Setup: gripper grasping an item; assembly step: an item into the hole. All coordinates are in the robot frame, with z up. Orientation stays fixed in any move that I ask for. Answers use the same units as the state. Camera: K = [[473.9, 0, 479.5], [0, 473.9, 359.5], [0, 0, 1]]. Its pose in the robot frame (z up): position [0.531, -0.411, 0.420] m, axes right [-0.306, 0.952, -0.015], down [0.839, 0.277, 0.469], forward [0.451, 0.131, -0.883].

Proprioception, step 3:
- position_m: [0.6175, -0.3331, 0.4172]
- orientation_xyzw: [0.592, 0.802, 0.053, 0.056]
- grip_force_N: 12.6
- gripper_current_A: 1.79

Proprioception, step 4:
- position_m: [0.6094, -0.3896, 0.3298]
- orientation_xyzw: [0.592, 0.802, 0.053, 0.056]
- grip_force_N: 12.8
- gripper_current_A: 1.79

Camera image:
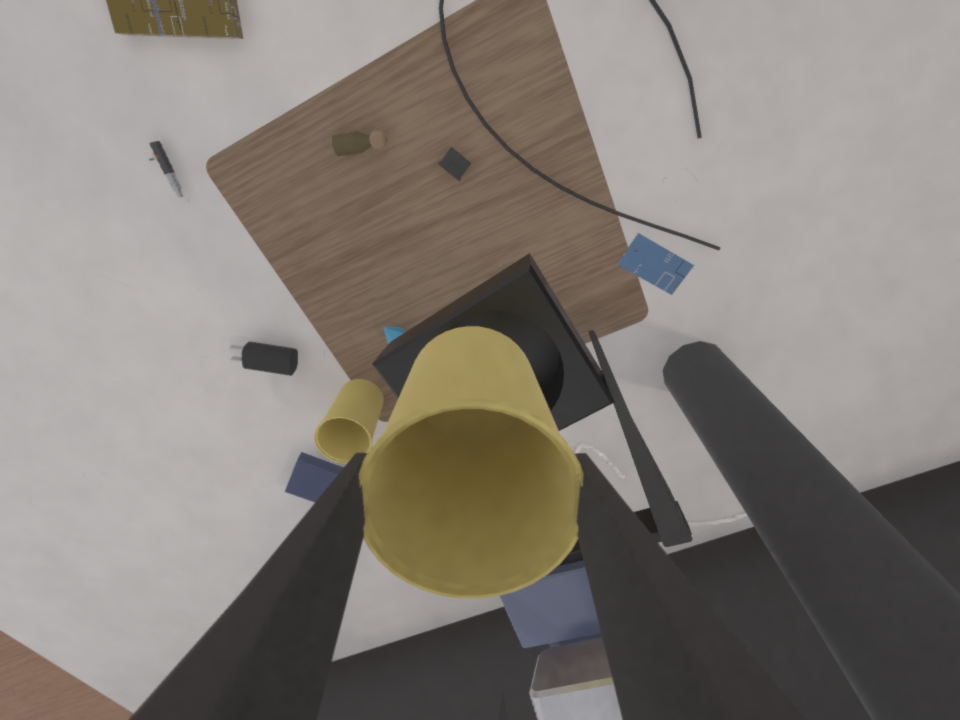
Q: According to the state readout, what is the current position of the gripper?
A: [0.6094, -0.3896, 0.3298]

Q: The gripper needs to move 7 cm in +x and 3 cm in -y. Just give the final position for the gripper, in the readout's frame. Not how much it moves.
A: [0.6794, -0.4196, 0.3298]
